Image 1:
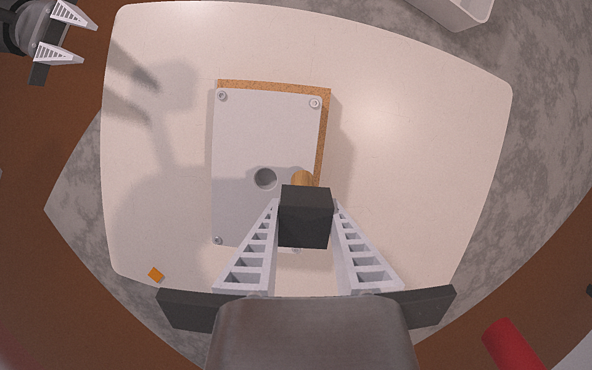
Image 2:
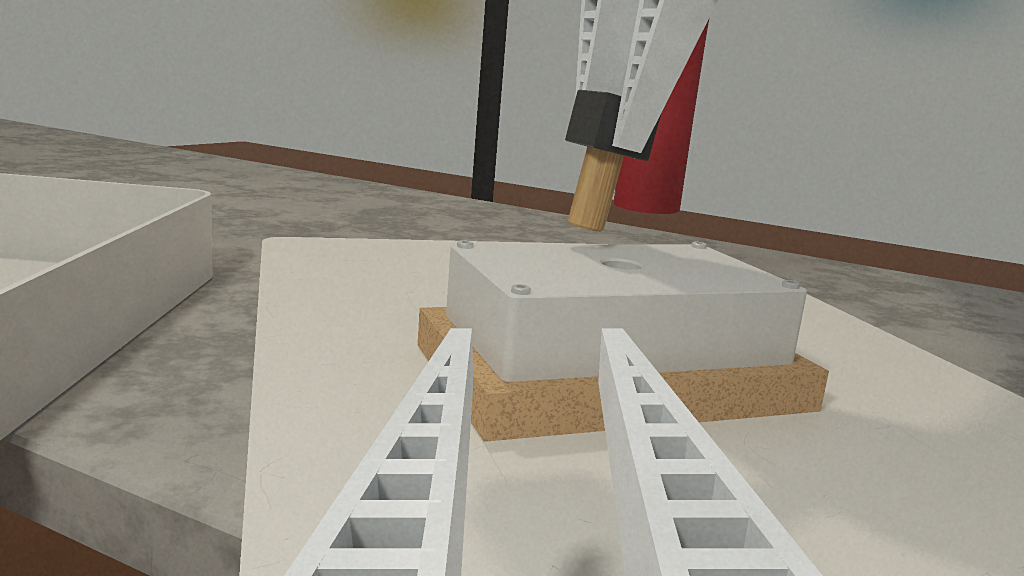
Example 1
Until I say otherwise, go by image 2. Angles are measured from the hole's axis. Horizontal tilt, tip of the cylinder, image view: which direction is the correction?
Right
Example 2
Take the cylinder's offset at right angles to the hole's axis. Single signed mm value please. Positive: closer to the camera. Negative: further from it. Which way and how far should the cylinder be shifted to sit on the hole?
20.5
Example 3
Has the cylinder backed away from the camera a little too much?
Yes
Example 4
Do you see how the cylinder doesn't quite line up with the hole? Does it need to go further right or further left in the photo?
It needs to go further right.
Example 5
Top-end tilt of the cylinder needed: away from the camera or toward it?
The top end needs tilting 6.1° toward the camera.
